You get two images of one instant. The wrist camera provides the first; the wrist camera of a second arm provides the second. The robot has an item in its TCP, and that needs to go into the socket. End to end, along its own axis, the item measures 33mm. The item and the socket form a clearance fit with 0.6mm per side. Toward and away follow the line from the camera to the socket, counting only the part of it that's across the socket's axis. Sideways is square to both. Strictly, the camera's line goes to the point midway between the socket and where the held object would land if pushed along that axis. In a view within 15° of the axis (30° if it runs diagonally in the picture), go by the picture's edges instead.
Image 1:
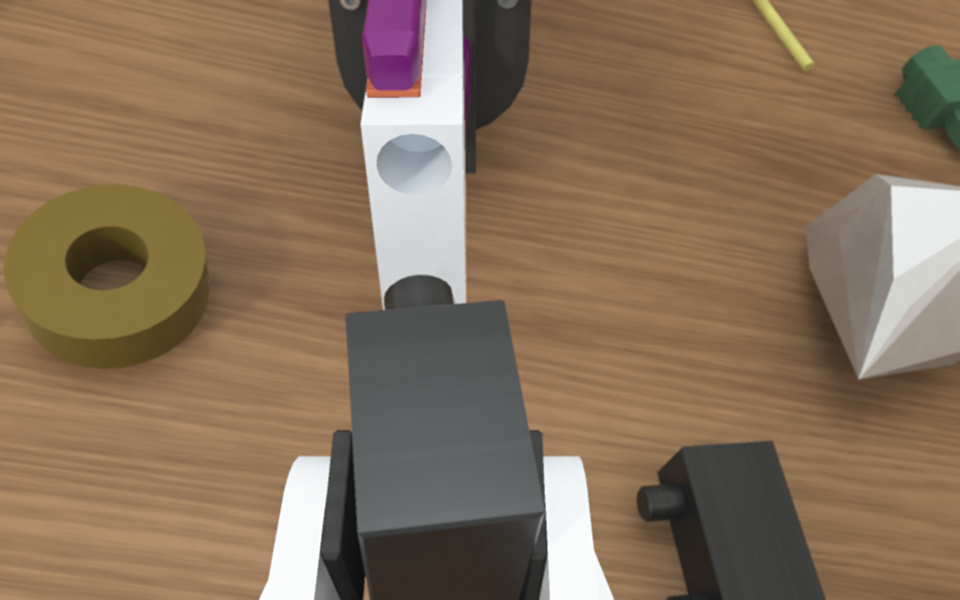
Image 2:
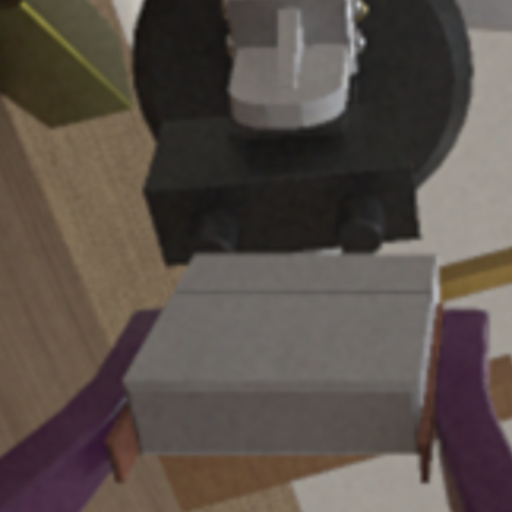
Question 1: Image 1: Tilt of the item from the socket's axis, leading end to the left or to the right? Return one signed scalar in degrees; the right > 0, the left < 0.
-7.9
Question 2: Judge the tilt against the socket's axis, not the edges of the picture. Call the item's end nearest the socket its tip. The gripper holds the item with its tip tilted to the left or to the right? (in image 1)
The tip is tilted to the left.
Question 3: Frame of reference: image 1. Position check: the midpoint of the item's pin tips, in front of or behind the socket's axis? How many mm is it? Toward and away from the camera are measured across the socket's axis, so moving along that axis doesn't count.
8 mm behind
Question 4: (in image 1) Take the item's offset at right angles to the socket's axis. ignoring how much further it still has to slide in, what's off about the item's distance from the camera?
it's too far
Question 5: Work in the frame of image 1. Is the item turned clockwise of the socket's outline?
Yes.
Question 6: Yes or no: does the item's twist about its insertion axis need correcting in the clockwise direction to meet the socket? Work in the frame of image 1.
No
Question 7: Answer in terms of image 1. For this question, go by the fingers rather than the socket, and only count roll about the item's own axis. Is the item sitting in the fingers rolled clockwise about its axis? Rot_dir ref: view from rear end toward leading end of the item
yes
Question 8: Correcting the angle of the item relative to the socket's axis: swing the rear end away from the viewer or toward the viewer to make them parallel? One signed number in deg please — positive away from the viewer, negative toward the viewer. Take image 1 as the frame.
-7.4
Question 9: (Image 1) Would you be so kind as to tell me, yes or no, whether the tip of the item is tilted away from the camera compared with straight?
No
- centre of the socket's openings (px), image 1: (419, 240)
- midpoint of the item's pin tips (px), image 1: (418, 349)
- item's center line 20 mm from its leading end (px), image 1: (435, 493)
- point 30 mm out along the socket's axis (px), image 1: (409, 426)
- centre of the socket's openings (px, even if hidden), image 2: (319, 287)
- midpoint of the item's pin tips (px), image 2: (284, 248)
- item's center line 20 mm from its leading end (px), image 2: (290, 183)
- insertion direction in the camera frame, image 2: [-0.01, 0.47, -0.88]
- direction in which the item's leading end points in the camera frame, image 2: [0.13, 0.57, -0.81]
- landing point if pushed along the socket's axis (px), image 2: (268, 288)
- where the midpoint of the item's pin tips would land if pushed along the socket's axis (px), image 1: (422, 282)
